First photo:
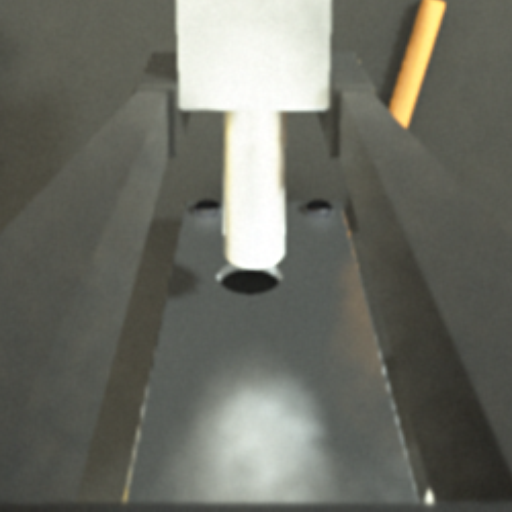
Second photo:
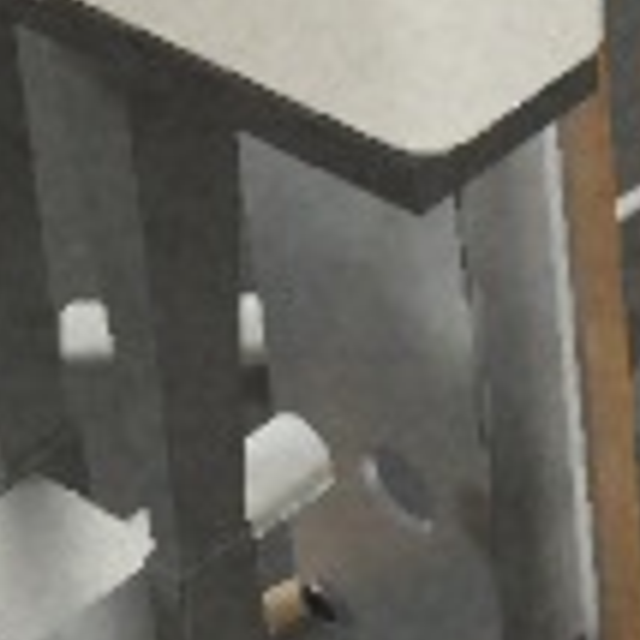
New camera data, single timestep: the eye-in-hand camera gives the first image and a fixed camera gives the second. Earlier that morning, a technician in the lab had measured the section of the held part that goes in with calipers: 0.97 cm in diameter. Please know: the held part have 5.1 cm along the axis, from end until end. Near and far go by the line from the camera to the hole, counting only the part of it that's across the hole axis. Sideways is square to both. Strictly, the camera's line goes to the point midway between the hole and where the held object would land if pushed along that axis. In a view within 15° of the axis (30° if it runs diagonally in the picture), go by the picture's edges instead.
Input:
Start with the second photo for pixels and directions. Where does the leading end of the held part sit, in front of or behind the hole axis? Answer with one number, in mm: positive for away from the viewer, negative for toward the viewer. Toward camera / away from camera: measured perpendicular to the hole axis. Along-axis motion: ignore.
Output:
-9.6
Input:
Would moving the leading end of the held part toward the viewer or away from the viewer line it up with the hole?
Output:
Away
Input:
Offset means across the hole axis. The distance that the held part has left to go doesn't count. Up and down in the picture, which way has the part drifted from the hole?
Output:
Up
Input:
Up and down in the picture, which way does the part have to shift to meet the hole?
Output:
Down
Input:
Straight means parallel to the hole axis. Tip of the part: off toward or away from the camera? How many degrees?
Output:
Away, 2°
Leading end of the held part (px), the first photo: [253, 250]
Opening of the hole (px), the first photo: [249, 276]
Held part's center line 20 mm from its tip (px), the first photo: [253, 135]
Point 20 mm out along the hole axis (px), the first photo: [249, 174]
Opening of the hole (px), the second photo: [397, 487]
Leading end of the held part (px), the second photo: [301, 453]
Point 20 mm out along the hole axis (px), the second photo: [275, 582]
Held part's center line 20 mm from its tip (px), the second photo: [170, 544]
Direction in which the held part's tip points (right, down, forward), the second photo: [0.64, -0.39, 0.66]
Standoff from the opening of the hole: 13.1 mm
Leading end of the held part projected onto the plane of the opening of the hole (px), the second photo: [381, 392]
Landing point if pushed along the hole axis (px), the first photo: [253, 322]
